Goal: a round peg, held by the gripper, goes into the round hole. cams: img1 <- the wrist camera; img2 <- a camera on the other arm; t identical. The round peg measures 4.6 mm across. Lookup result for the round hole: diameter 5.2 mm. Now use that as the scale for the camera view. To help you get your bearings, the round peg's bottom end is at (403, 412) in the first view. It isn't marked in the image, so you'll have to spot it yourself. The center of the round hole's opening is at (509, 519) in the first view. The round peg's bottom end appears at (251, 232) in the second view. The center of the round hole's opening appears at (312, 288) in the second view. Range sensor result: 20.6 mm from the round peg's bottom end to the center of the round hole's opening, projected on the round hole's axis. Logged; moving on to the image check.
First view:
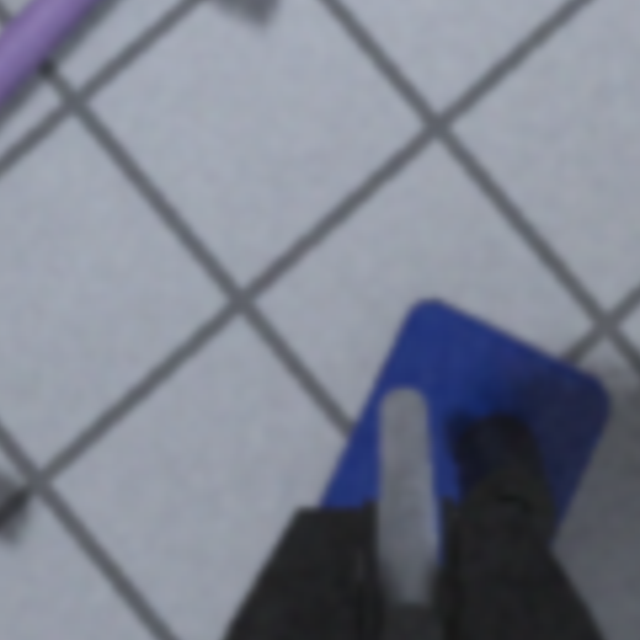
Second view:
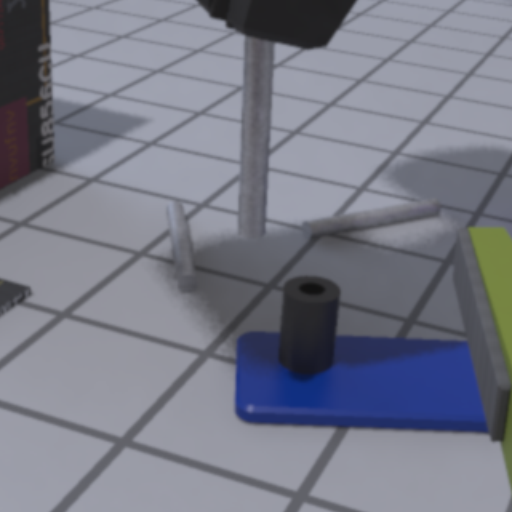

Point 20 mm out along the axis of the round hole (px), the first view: (528, 616)
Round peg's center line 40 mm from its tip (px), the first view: (411, 629)
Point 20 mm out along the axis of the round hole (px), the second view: (320, 192)
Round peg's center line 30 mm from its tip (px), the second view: (259, 53)
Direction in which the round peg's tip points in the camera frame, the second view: [-0.06, 0.88, 0.46]
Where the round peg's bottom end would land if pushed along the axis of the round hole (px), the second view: (245, 339)
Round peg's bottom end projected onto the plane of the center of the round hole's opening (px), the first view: (400, 339)
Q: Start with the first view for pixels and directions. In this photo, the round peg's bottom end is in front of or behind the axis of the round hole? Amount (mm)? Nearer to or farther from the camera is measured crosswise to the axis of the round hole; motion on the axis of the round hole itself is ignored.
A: In front, 21 mm
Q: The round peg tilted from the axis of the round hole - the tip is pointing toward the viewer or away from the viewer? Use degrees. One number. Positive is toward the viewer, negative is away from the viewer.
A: -1
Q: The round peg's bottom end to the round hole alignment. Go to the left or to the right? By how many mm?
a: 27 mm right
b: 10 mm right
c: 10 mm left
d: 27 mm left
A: b
